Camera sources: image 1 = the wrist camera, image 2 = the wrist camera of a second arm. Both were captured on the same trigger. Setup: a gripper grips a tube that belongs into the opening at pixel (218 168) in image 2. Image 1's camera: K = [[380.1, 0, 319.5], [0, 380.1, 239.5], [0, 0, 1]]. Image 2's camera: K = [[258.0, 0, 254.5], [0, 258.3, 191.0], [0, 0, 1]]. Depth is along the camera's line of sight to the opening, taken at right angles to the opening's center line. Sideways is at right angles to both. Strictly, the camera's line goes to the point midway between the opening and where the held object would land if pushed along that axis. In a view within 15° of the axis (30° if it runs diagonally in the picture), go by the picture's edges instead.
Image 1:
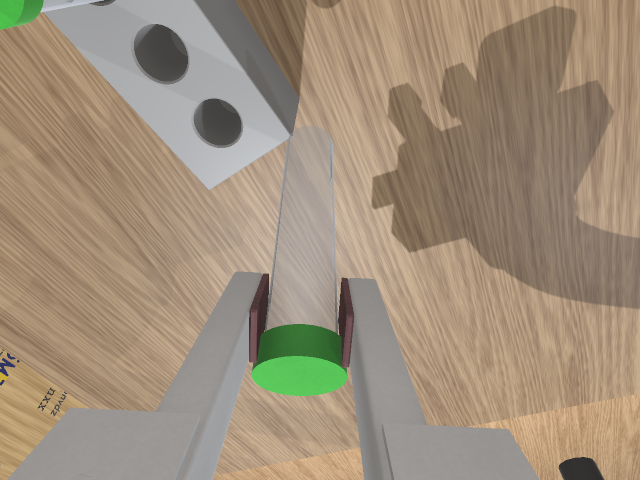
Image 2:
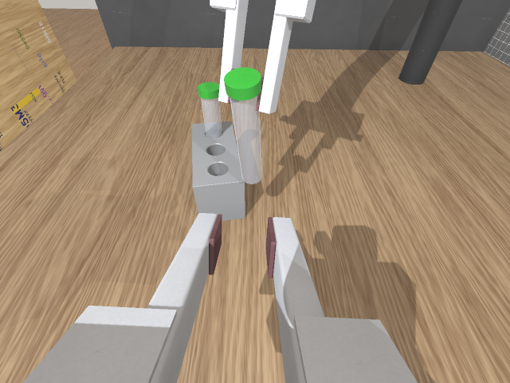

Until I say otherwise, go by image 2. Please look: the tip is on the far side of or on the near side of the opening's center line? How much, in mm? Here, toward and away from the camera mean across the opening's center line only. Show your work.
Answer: Image 2: tip at (252, 176), opening at (218, 168)
Image 1: tip at (310, 144), opening at (217, 123)
Let g be the gap along the axis, d the offset away from image 2's camera, and s the offset to the right in image 2
s ≈ 34.7 mm
In image 2 it looks -11.2 mm out along the axis: 0.76 g + 0.65 d - 0.05 s = -11.2
In image 1 it looks 37.1 mm across the axis (right is positive): -0.92 d + 0.39 s = 37.1
Solving: g = 9.5 mm, d = -25.6 mm
Final answer: near side, 25.6 mm
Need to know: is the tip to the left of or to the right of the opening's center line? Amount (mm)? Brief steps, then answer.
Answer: Tip at (252, 176), opening at (218, 168)
Gap along the axis ≈ 9.6 mm
Pushed straight in, it lands at (252, 183)
Its miss has a component of 33.1 px right
Scale that way ≈ 0.95 px/mm
Offset = 33.1 / 0.95 = 34.8 mm
Final answer: right, 34.8 mm
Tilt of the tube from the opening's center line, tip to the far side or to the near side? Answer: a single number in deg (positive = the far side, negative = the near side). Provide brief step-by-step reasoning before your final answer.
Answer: Tip at (252, 176)
50 mm back along its center line: (248, 140)
If it were straight, that would be at (252, 133)
The difference has a component of 5.5 px to the near side
At about 0.68 px/mm, that's 5.5 / 0.68 = 8.1 mm
Its tail end leans asin(8.1 / 50) = 9° that way, so its tip points to the far side
Final answer: 9
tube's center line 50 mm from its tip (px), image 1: (306, 223)
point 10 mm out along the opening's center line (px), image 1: (212, 131)
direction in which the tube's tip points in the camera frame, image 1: [0.01, -0.73, 0.68]
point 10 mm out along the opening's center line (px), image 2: (217, 161)
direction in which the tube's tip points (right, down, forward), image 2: [0.05, 0.56, 0.83]
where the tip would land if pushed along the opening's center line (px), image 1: (310, 136)
